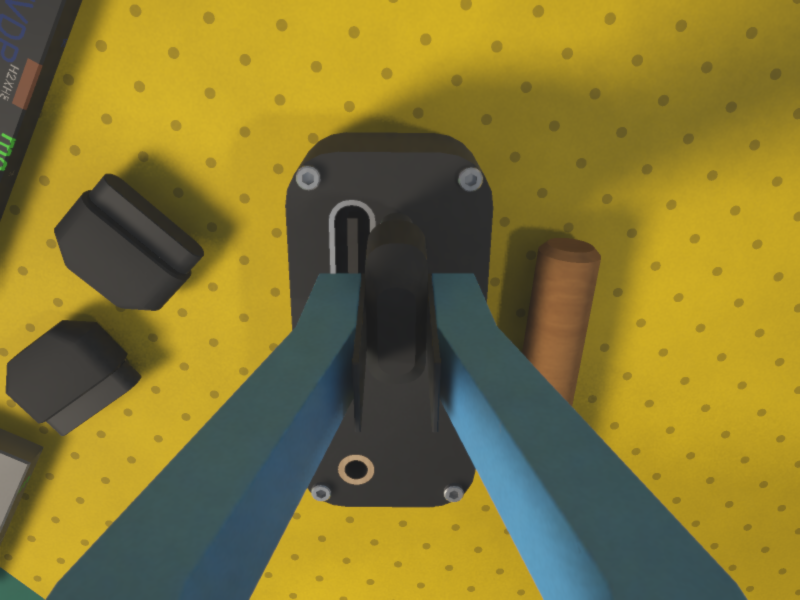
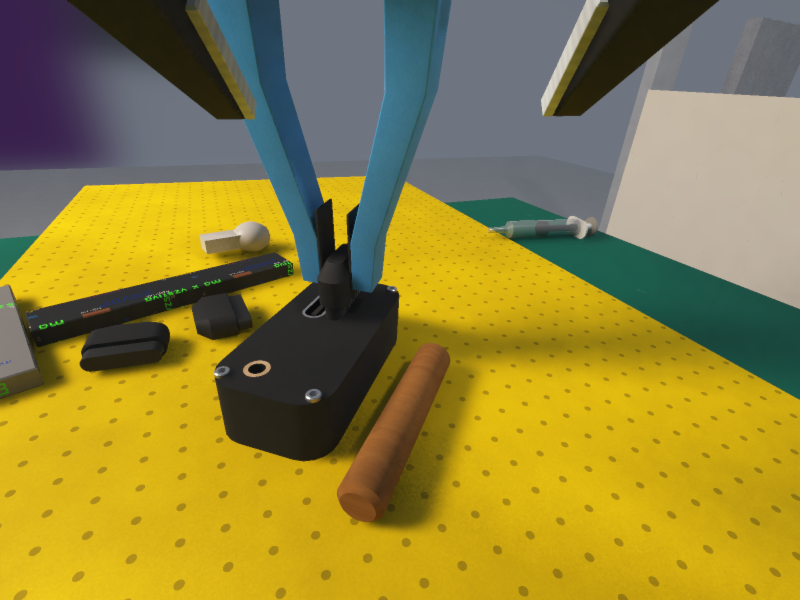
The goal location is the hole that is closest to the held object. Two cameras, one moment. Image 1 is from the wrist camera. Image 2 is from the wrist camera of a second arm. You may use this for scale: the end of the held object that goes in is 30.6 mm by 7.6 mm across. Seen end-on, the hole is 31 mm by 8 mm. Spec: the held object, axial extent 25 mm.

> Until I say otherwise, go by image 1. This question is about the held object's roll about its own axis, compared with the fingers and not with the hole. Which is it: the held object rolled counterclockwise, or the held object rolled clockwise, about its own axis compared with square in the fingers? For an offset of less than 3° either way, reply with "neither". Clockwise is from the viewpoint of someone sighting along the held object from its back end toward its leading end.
neither
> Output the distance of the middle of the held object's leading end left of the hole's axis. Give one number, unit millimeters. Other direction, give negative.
-10.0
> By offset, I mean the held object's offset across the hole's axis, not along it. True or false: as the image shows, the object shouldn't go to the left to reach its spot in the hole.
False
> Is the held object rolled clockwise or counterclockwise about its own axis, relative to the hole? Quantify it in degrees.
1° counterclockwise
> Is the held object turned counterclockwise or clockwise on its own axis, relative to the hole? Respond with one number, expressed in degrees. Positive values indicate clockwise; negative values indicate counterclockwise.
-1
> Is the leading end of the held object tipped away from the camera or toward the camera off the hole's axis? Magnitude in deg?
5° toward
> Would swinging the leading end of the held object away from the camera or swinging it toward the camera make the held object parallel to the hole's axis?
Away
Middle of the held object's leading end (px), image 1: [396, 275]
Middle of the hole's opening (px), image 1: [352, 270]
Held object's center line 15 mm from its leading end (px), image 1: [396, 307]
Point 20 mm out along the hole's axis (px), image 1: [347, 305]
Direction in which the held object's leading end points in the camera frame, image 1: [0.00, -0.47, 0.88]
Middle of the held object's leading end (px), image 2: [344, 302]
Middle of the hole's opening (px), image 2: [325, 300]
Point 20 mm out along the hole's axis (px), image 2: [324, 261]
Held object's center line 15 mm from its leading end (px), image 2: [343, 273]
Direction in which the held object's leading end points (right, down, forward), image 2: [-0.03, 0.84, 0.55]
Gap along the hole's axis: 1.5 mm
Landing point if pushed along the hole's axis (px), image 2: [344, 304]
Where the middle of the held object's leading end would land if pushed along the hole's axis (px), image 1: [396, 273]
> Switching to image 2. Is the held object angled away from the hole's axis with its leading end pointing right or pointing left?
Right
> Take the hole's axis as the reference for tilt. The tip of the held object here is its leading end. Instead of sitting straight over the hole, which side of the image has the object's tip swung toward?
Right
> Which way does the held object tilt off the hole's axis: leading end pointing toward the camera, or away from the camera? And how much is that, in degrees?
5° away
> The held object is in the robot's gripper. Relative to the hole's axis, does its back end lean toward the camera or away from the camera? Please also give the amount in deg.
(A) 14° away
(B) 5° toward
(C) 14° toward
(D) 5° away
B
